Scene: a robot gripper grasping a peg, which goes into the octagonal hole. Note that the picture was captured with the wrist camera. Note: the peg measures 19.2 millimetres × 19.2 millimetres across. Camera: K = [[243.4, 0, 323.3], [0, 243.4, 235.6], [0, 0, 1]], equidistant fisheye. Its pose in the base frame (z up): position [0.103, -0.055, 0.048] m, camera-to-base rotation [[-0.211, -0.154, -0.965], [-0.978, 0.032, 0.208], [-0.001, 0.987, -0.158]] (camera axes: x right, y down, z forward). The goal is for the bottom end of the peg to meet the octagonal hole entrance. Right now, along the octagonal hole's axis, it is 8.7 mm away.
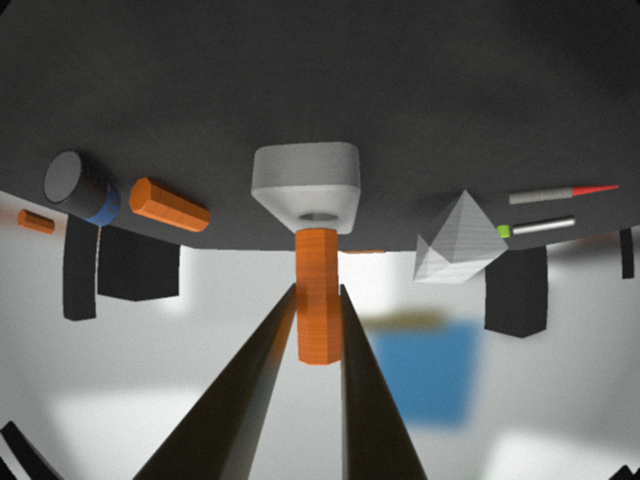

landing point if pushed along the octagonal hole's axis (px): [316, 213]
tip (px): [316, 231]
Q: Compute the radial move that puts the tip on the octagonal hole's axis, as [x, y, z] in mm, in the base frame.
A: [-10.7, 1.6, 0.0]
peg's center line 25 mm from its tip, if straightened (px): [316, 284]
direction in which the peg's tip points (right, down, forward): [-0.02, -0.99, 0.16]
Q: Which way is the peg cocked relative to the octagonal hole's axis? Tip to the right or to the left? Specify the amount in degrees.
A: 1° left
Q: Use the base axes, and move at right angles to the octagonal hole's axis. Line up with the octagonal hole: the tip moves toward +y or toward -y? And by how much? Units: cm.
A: 0.2 cm +y
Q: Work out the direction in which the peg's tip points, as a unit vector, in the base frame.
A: [0.00, 0.02, -1.00]
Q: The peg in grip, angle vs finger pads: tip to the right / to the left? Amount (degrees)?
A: 2° left
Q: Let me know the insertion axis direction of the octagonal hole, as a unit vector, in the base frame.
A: [0.00, 0.00, -1.00]
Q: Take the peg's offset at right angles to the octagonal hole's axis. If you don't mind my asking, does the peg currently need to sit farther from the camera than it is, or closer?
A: farther
